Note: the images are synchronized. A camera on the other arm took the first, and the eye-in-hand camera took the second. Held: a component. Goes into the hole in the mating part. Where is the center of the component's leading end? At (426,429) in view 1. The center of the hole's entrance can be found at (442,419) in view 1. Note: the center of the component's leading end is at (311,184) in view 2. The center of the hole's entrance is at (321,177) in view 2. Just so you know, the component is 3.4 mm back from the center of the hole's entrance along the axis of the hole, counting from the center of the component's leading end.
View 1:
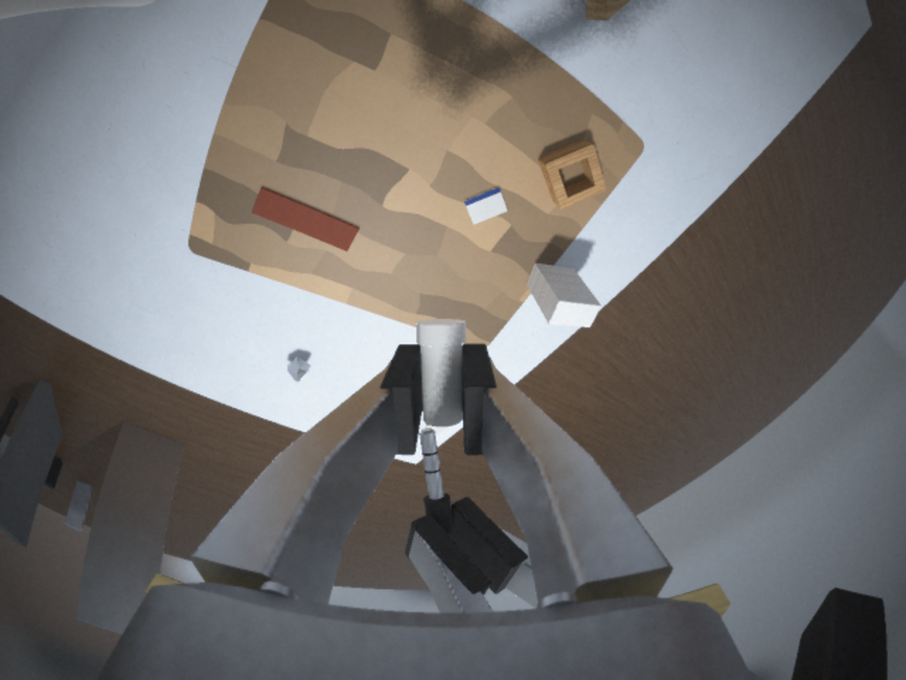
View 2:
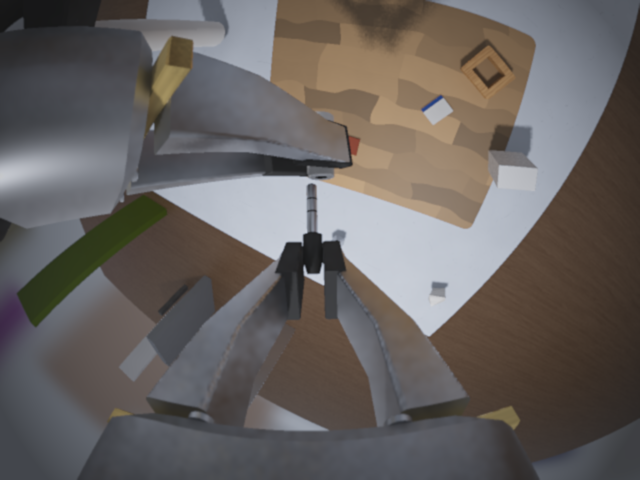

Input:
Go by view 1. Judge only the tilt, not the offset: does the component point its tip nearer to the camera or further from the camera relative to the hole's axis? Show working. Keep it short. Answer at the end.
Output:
Tip at (426,429)
30 mm back along its center line: (436,498)
If it were straight, that would be at (429,493)
The difference has a component of 5.7 px nearer to the camera
At about 1.29 px/mm, that's 5.7 / 1.29 = 4.4 mm
Its rear end leans asin(4.4 / 30) = 8° that way, so its tip points further from the camera
So: further
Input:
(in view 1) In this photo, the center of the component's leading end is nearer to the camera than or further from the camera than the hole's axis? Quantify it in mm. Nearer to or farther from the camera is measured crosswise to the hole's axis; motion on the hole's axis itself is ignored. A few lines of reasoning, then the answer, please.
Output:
View 1: tip at (426,429), hole at (442,419)
View 2: tip at (311,184), hole at (321,177)
Let g be the gap along the axis, d the offset away from view 1's camera, and s the offset to the right in view 1
s ≈ -6.5 mm
In view 1 it looks 3.6 mm out along the axis: 0.93 g - 0.37 d - 0.01 s = 3.6
In view 2 it looks -5.9 mm across the axis (right is positive): 0.59 d + 0.81 s = -5.9
Solving: g = 3.4 mm, d = -1.1 mm
So: 1.1 mm nearer
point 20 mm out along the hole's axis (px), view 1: (444,464)
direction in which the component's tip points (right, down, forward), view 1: [-0.12, -0.99, -0.05]
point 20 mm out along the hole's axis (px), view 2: (322,211)
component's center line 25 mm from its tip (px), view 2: (312,225)
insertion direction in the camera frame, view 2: [-0.04, -1.00, -0.01]
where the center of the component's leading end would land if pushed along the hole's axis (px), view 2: (311,179)
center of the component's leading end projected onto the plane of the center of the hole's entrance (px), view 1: (426,421)
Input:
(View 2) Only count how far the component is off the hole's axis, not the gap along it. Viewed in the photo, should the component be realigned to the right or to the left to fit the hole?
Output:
Right
